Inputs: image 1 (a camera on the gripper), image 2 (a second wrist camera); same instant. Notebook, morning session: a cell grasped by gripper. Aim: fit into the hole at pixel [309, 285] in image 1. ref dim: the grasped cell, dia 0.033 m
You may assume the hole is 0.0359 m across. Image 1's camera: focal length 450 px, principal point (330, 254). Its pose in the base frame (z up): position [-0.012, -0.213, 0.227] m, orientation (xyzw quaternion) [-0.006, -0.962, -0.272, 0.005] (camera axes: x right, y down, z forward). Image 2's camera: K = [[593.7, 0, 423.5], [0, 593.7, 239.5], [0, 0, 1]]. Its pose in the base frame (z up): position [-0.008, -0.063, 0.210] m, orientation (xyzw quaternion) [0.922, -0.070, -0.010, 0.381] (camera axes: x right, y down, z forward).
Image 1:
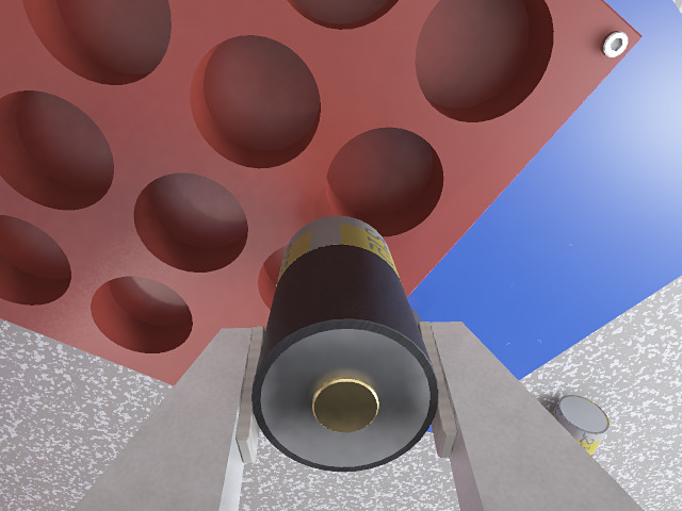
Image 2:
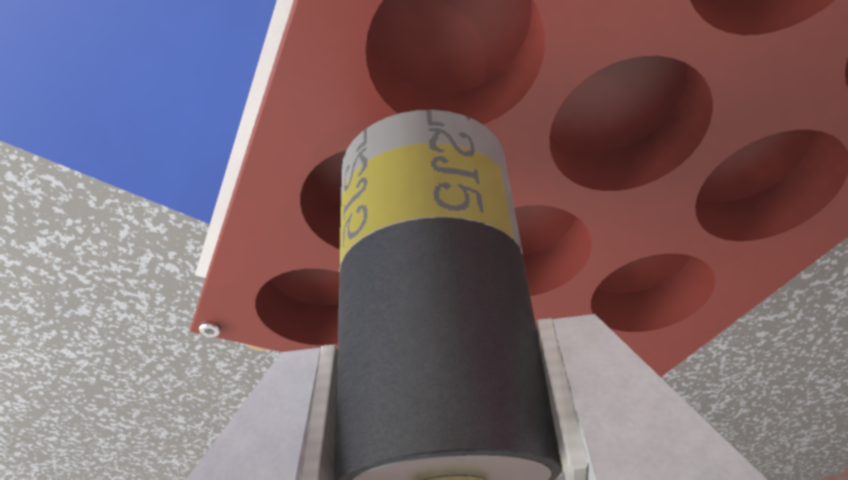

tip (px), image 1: (337, 267)
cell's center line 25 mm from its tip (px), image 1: (339, 306)
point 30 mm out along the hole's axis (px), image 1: (307, 345)
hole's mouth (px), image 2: (455, 55)
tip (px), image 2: (423, 169)
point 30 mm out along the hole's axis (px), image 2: (468, 143)
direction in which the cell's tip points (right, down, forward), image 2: [-0.06, -0.82, 0.57]
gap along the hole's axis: 14 mm
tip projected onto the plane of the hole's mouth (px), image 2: (421, 129)
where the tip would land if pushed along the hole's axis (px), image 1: (336, 244)
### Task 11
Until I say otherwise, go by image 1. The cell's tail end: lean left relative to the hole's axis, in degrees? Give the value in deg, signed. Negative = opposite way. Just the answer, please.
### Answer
0
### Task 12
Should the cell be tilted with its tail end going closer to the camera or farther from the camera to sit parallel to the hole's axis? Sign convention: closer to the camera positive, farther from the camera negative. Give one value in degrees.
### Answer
-10
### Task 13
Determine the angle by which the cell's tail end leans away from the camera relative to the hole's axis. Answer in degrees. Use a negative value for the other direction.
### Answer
-10
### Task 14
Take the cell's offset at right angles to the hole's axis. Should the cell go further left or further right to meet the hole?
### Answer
left
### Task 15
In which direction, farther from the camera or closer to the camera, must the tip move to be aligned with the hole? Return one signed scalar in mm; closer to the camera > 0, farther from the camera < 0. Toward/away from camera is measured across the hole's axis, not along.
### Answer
-17
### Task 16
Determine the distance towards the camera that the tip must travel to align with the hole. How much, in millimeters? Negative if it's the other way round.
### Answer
-17
